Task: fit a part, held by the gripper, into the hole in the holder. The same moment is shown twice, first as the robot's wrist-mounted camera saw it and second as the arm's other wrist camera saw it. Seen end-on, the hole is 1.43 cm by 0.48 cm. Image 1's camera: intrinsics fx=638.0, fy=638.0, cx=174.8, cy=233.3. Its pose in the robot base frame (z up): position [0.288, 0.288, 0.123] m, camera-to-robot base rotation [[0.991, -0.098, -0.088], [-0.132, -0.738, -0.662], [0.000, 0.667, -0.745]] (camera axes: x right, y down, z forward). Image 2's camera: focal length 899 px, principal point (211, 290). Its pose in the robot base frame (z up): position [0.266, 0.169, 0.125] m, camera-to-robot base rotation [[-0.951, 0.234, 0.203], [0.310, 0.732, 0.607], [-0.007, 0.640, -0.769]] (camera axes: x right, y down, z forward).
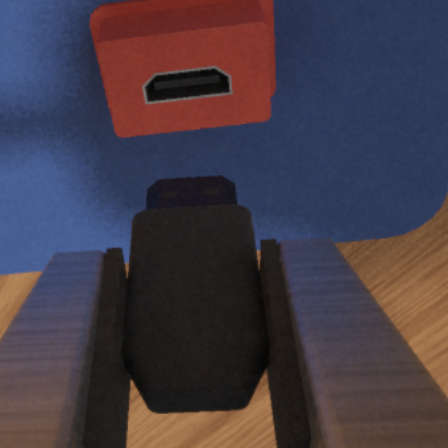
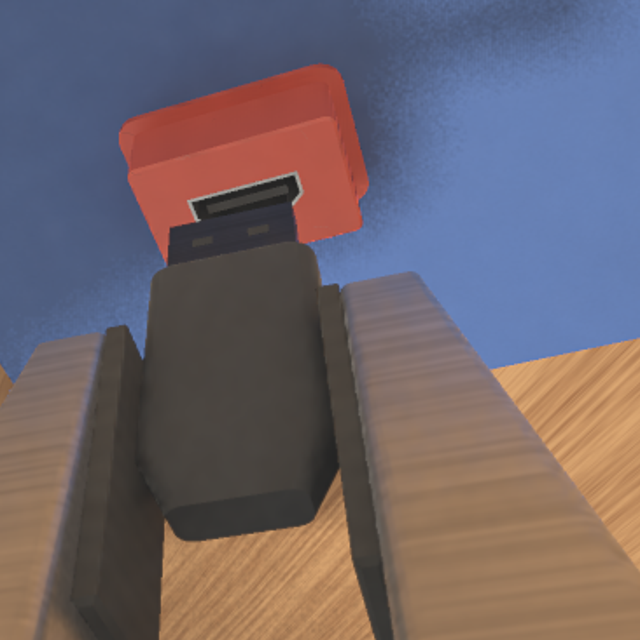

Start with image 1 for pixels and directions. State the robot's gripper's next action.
Roll the part 3° counterclockwise, as seen from its back end. Shift the part 8.6 mm towards the camera. Then slide it straight in.
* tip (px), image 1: (191, 187)
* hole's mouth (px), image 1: (186, 84)
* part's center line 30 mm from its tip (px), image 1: (195, 336)
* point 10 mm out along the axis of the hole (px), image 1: (187, 115)
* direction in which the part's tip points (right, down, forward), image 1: [0.00, -0.67, 0.74]
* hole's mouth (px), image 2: (247, 202)
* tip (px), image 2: (234, 229)
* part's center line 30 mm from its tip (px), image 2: (239, 429)
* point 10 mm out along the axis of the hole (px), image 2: (249, 247)
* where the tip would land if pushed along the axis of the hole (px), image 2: (232, 149)
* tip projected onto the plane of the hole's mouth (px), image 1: (189, 127)
